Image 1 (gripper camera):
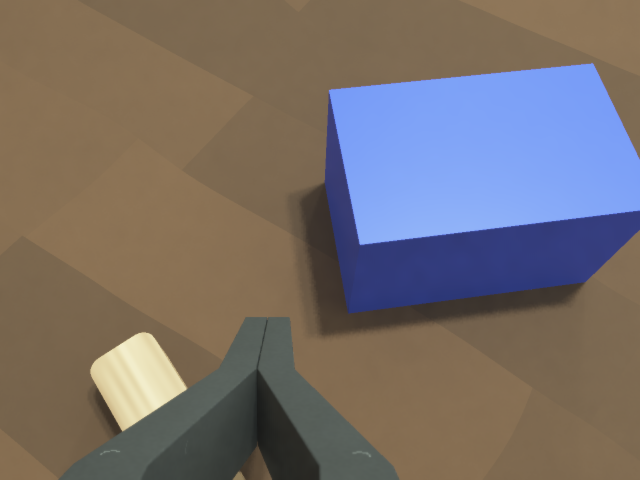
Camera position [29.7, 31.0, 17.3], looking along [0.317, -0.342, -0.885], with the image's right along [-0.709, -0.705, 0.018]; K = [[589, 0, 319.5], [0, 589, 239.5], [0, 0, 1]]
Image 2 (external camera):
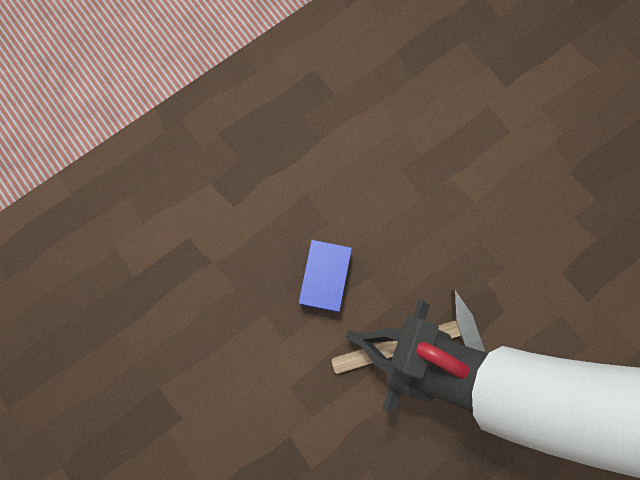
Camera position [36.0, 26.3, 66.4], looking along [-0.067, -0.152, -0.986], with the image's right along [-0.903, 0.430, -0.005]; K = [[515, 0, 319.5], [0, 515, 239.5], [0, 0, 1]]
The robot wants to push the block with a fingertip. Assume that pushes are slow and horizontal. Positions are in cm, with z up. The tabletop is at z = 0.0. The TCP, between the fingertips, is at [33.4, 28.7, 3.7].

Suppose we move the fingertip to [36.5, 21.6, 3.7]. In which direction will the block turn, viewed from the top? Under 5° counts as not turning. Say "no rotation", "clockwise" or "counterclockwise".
clockwise

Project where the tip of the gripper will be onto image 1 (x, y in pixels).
[370, 112]

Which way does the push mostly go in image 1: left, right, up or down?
up

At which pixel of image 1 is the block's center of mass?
[466, 192]

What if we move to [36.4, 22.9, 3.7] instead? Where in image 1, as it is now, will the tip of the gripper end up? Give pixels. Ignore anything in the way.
[345, 138]

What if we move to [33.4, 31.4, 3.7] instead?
[178, 433]

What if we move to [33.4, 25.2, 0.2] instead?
[358, 306]

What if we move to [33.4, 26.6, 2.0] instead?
[326, 314]

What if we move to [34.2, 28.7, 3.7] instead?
[244, 326]

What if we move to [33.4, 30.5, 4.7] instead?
[203, 394]
